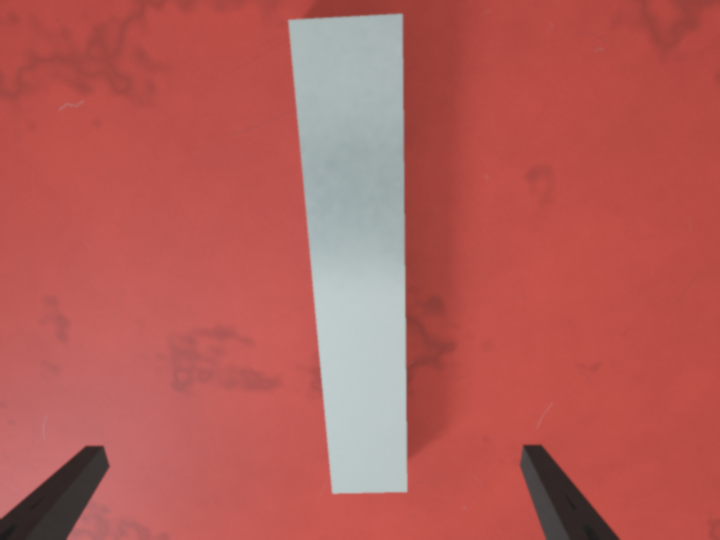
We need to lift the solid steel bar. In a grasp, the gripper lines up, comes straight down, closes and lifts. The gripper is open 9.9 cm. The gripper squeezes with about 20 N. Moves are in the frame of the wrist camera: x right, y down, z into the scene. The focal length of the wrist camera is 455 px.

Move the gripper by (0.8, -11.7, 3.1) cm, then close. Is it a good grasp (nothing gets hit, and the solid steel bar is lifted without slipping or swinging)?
No

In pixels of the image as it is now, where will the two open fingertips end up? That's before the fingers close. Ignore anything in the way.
(188, 34) and (511, 28)

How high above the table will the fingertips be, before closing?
0.9 cm
